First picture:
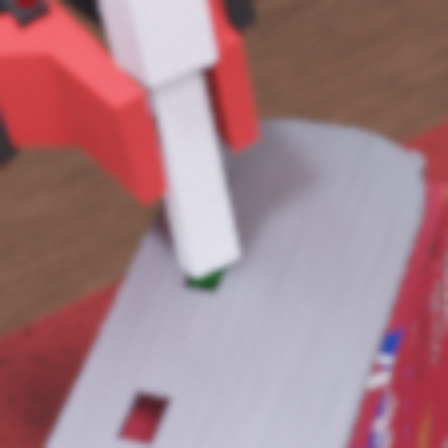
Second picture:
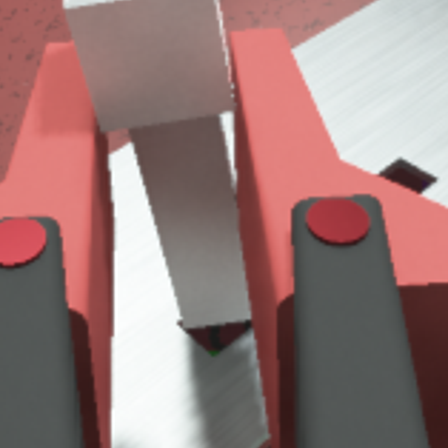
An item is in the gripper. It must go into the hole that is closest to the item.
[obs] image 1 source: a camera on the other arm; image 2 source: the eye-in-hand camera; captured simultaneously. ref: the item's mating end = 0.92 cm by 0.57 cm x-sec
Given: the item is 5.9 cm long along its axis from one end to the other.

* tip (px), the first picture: [209, 260]
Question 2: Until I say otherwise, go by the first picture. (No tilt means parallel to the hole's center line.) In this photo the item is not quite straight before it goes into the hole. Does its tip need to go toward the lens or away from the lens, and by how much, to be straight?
Away from the lens, 16°
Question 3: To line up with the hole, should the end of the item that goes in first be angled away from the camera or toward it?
away
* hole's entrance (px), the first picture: [207, 269]
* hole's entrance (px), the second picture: [225, 315]
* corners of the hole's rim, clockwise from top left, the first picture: [199, 245], [234, 251], [216, 294], [181, 287]
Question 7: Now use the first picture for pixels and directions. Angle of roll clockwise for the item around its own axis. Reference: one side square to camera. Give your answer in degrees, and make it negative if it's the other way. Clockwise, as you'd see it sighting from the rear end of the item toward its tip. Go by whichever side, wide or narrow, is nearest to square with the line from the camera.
-23
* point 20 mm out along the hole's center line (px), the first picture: [191, 196]
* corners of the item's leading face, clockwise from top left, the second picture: [180, 285], [253, 274], [259, 318], [183, 329]
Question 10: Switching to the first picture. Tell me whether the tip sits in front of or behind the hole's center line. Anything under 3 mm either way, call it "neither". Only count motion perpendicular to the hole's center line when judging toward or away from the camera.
neither
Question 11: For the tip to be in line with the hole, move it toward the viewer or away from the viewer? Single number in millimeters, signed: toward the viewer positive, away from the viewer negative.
0.1
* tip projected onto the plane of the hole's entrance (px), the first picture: [211, 268]
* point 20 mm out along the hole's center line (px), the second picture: [217, 181]
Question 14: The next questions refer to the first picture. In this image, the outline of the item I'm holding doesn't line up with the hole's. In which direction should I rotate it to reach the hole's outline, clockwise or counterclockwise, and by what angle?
Counterclockwise, 39°.
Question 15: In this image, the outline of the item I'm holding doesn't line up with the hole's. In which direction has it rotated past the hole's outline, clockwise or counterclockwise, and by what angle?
Clockwise, 39°.
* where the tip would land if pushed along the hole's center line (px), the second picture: [219, 315]
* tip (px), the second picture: [219, 301]
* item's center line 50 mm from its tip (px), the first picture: [155, 15]
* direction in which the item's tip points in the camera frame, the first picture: [0.20, 0.83, 0.52]
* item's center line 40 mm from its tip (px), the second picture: [166, 80]
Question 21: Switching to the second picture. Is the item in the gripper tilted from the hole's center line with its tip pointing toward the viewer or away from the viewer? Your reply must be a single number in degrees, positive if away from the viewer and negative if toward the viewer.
15
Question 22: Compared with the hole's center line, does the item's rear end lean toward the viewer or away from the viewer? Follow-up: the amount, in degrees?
toward, 15°
